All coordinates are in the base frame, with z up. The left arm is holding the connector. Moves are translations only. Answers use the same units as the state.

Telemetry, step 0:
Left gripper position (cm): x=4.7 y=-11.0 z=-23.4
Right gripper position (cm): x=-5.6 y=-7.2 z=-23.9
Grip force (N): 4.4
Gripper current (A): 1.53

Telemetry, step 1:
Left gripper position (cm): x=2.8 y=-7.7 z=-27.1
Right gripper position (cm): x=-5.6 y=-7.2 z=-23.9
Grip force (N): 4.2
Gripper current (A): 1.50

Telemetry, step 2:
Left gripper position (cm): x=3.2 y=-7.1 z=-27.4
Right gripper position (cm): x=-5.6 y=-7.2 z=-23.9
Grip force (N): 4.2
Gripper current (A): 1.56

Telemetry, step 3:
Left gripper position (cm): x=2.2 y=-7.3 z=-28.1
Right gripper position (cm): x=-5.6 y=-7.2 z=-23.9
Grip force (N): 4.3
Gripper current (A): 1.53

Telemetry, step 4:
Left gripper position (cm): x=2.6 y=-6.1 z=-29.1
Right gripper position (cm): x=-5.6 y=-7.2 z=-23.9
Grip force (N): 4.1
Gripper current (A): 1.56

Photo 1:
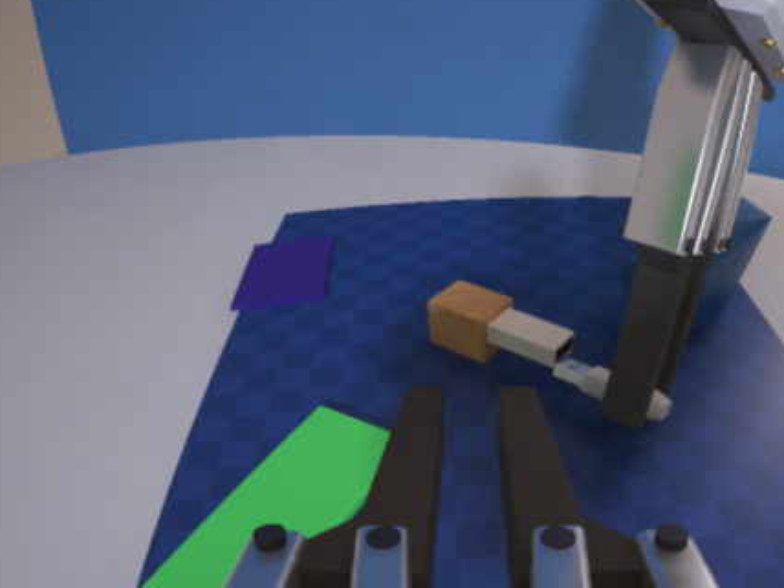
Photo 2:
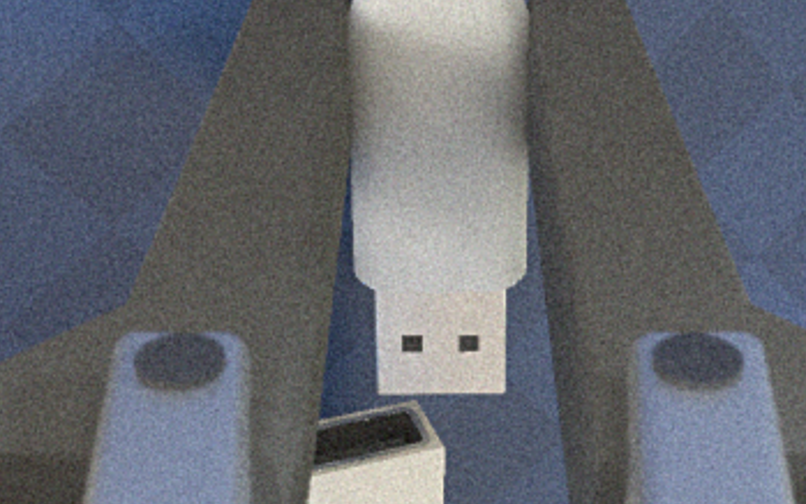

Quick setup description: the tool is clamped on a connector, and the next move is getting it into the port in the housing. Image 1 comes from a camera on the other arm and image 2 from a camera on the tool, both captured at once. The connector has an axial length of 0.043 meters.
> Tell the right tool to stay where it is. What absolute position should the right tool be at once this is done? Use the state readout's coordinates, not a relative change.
x=-5.6 y=-7.2 z=-23.9
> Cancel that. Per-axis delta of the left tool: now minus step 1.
x=-0.2 y=1.6 z=-2.0
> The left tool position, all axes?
x=2.6 y=-6.1 z=-29.1
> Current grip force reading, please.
4.1 N
